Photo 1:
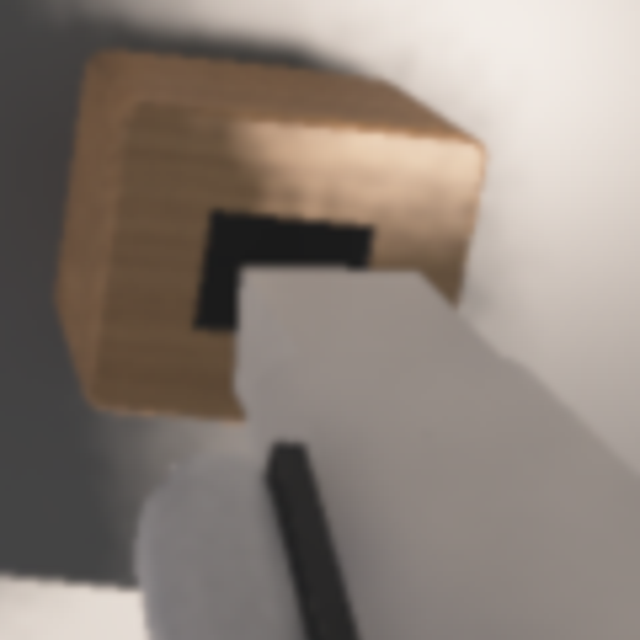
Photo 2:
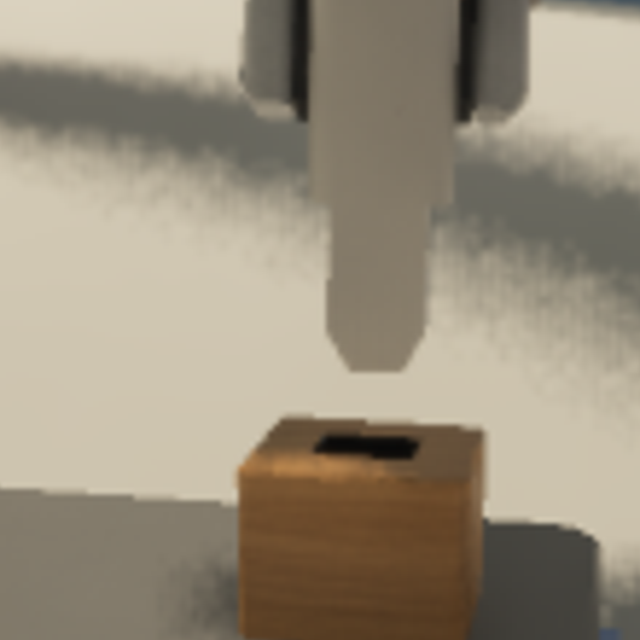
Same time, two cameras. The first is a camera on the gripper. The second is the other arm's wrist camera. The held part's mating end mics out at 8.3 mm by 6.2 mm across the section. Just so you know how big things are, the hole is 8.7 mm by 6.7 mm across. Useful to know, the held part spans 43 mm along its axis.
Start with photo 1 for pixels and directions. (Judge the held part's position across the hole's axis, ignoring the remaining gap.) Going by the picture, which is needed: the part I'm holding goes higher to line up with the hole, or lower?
lower
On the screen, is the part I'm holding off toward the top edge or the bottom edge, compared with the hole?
top
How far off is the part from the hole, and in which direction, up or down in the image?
1 mm up
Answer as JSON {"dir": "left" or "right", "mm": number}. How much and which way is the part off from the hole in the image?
{"dir": "left", "mm": 1}
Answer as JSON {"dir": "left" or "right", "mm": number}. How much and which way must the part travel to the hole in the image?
{"dir": "right", "mm": 1}
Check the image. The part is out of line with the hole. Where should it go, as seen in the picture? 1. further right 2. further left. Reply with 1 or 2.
1
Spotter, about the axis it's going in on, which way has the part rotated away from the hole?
Counterclockwise
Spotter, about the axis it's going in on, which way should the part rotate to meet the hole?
Clockwise
